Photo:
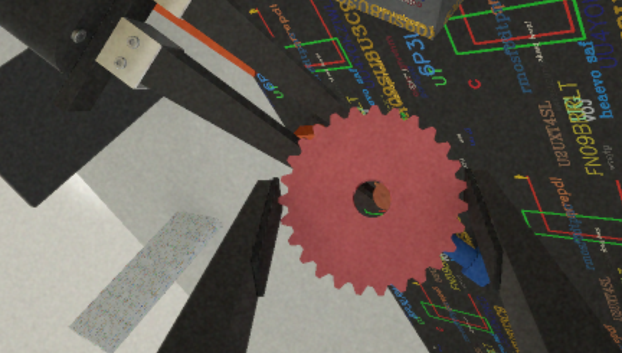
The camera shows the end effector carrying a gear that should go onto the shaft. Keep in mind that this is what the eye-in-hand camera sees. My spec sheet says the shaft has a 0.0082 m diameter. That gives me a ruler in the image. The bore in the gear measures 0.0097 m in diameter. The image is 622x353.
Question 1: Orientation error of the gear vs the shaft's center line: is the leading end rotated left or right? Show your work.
Leading end at (372, 199)
10 mm back along its center line: (372, 197)
If it were straight, that would be at (366, 204)
The difference has a component of 5.9 px right
At about 4.05 px/mm, that's 5.9 / 4.05 = 1.5 mm
Its back end leans asin(1.5 / 10) = 9° that way, so its leading end points left
Final answer: left
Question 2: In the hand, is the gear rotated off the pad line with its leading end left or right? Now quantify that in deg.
0°
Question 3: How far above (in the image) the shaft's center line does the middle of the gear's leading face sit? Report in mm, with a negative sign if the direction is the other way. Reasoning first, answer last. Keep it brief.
Leading end at (372, 199), shaft at (387, 195)
Gap along the axis ≈ 14.4 mm
Pushed straight on, it lands at (379, 192)
Its miss has a component of 3.3 px up in the image
Scale that way ≈ 3.47 px/mm
Offset = 3.3 / 3.47 = 1.0 mm
Final answer: 1.0
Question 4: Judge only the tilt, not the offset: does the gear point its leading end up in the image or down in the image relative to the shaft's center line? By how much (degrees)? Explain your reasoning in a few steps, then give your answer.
Leading end at (372, 199)
10 mm back along its center line: (372, 197)
If it were straight, that would be at (366, 204)
The difference has a component of 7.1 px up in the image
At about 4.08 px/mm, that's 7.1 / 4.08 = 1.7 mm
Its back end leans asin(1.7 / 10) = 10° that way, so its leading end points down in the image
Final answer: down, 10°
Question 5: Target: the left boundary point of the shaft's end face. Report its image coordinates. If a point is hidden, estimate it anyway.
(373, 195)
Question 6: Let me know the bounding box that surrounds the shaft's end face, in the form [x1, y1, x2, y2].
[373, 181, 401, 210]
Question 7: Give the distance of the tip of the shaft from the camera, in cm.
15.8 cm
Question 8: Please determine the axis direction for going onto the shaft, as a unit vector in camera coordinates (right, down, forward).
[0.22, -0.01, 0.98]
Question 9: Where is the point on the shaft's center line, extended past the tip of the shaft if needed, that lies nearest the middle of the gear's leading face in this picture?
(380, 203)
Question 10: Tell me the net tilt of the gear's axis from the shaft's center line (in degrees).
13°
